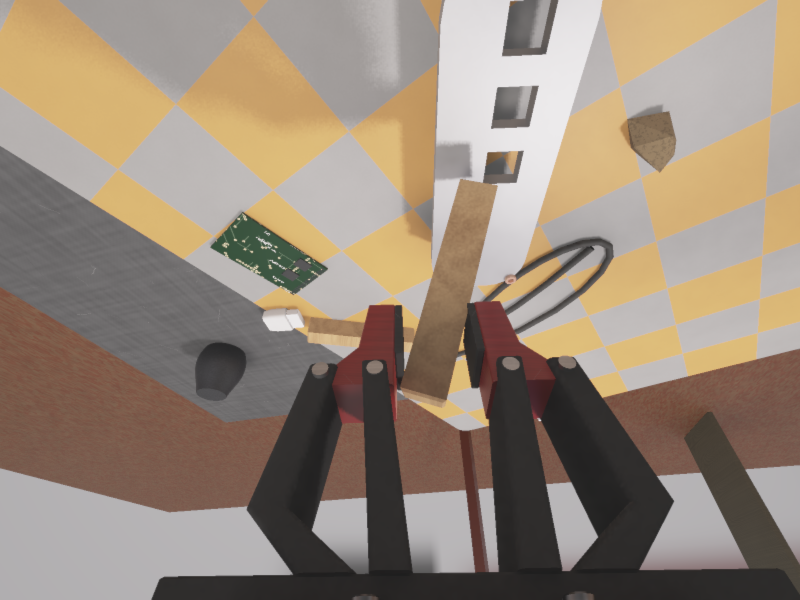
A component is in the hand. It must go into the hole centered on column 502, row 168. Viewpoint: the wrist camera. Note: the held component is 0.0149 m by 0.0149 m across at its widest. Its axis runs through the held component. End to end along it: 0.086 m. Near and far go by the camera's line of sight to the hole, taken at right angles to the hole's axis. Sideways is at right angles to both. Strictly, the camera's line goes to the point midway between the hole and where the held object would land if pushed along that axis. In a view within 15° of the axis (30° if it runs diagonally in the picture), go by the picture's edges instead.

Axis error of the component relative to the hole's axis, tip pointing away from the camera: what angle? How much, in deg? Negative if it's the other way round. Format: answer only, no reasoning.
-10
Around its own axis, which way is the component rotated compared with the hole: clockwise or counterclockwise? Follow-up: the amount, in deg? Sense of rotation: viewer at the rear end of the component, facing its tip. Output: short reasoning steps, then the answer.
Across its tip, its midline runs from [461, 190] to [493, 195]
Matched to the hole, that would run from [461, 190] to [493, 195]
So it's rolled about 0°
So: 0 deg
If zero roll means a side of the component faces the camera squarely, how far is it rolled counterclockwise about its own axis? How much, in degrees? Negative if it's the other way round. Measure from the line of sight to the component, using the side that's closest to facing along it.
3
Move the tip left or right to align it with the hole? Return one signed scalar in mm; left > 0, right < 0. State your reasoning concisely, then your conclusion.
Tip at [477, 192], hole at [502, 168]
Gap along the axis ≈ 15.5 mm
Pushed straight in, it lands at [472, 172]
Its miss has a component of 30.4 px left
Scale that way ≈ 2.43 px/mm
Offset = 30.4 / 2.43 = 12.5 mm
So: -12.5
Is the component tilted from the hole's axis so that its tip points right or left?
right
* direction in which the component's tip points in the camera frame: [0.28, -0.89, 0.35]
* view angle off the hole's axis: 34 deg
